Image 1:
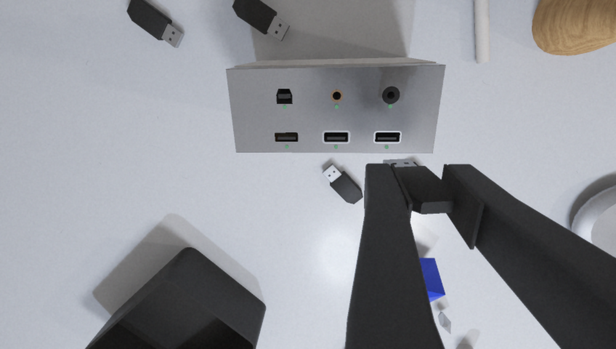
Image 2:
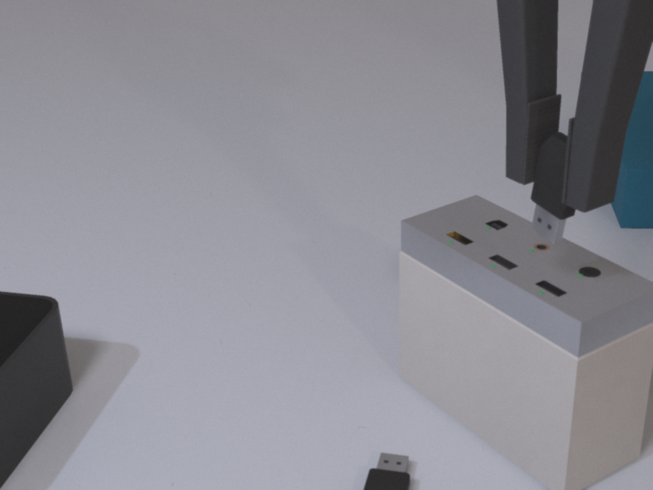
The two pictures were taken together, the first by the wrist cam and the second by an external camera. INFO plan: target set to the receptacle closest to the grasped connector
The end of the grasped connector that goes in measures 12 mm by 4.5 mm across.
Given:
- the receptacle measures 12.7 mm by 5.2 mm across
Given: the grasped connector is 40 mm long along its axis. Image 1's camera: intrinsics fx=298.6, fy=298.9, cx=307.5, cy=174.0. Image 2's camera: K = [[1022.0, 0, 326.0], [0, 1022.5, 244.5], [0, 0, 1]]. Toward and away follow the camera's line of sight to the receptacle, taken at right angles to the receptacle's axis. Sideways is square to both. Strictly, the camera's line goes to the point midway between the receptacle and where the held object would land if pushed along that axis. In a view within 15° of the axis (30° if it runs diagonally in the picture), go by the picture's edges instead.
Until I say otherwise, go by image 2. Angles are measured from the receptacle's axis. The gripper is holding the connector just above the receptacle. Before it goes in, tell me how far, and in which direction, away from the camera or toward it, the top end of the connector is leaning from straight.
6 degrees, toward the camera

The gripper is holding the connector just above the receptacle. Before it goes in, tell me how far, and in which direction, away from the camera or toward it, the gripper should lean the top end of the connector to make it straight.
6 degrees, away from the camera

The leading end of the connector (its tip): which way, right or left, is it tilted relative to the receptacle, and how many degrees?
Left, 6°

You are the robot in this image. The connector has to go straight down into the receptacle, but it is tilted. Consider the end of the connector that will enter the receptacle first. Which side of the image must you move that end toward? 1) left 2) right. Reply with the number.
2

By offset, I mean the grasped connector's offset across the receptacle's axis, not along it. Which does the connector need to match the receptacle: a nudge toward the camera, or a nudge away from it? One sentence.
It needs a nudge away from the camera.

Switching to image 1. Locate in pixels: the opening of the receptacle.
(387, 137)

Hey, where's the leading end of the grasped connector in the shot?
(395, 163)

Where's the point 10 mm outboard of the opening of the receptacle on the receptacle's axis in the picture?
(390, 142)

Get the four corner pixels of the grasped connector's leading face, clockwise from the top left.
(382, 159), (408, 158), (407, 167), (382, 168)

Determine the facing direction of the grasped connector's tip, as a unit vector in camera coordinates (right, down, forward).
[-0.07, -0.39, 0.92]

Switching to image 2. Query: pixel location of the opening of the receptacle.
(550, 288)

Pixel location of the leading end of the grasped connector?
(546, 234)

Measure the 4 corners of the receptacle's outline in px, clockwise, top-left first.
(534, 283), (544, 280), (567, 293), (558, 297)

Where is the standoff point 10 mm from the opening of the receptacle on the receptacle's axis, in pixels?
(552, 265)

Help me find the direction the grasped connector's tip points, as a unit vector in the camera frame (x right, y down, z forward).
[-0.06, 0.82, 0.57]

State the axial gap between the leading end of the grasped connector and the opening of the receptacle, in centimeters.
2.49 cm

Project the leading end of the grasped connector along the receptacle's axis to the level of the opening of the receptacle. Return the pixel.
(541, 292)

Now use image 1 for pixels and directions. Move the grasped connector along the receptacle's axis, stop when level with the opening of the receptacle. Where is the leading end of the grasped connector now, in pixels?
(386, 146)
